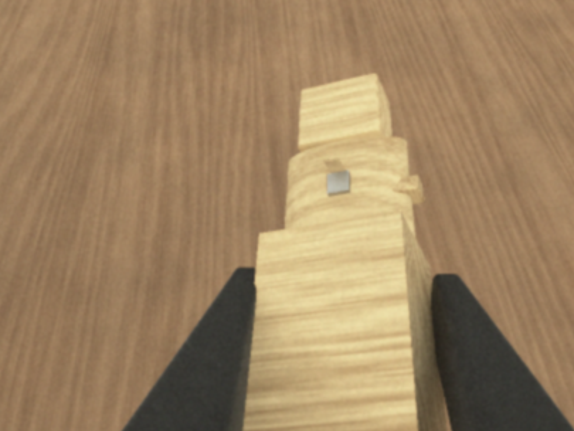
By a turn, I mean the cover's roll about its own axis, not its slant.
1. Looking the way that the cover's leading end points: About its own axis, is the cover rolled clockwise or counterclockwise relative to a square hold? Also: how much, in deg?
20° counterclockwise
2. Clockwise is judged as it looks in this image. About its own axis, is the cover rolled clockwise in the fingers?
no
